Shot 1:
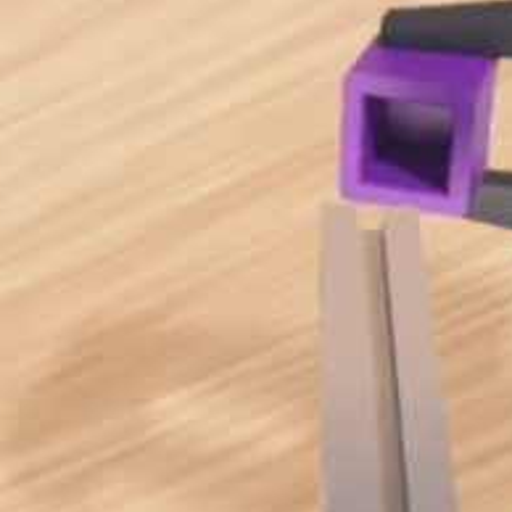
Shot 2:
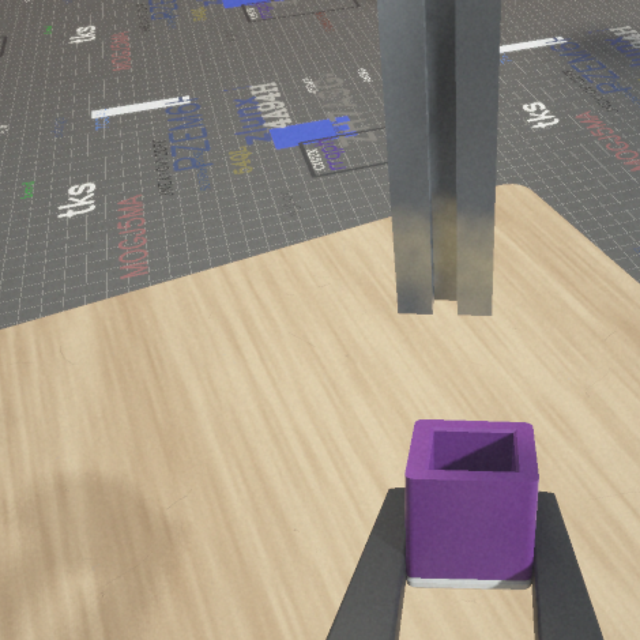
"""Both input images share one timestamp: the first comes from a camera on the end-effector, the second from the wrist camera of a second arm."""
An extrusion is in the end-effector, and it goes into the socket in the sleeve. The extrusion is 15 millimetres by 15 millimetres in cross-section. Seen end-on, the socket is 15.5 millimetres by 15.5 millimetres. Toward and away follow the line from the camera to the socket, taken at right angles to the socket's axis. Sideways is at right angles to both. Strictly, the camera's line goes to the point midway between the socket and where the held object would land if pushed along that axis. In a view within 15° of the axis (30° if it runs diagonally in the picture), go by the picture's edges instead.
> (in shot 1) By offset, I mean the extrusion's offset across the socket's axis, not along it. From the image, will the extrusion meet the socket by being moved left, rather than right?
Yes
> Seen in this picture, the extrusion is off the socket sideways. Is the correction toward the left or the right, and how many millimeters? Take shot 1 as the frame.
Toward the left, 2.9 mm
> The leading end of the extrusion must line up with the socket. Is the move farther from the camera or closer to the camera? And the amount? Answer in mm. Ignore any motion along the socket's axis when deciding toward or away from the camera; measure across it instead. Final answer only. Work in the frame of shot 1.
4.3 mm closer
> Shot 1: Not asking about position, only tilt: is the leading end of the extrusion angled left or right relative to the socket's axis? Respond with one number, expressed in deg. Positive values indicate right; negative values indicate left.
-15
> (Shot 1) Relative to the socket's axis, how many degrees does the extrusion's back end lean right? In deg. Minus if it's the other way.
15
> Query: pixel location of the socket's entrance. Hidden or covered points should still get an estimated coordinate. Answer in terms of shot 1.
(405, 146)
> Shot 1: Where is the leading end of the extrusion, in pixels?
(367, 248)
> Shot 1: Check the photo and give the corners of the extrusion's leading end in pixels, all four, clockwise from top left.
(320, 202), (417, 206), (411, 291), (318, 288)
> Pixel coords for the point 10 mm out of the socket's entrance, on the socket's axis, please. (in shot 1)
(392, 168)
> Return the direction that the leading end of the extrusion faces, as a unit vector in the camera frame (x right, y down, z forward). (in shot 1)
[-0.08, -0.60, 0.79]
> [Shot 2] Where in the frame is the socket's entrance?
(473, 448)
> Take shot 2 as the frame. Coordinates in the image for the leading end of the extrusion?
(447, 289)
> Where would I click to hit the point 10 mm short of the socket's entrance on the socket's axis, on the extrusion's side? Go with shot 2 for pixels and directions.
(474, 399)
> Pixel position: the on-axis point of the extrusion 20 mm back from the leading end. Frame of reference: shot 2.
(445, 175)
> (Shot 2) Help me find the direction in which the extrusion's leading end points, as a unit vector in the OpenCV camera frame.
[-0.03, 0.75, 0.66]
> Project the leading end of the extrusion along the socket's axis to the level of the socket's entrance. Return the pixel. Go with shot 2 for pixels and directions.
(445, 449)
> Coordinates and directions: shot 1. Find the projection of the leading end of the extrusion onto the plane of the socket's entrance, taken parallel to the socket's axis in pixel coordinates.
(408, 175)
